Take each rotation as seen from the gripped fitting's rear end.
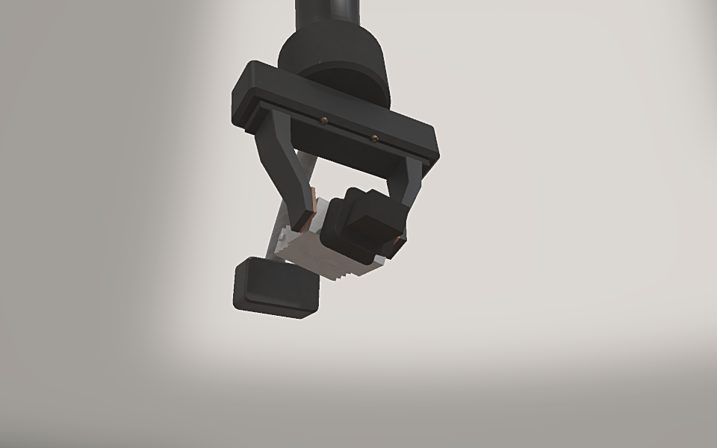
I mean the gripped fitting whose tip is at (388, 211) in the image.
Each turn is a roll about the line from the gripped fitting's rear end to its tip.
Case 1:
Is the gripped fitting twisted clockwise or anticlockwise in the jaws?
anticlockwise
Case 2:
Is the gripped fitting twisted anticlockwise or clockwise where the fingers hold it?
anticlockwise
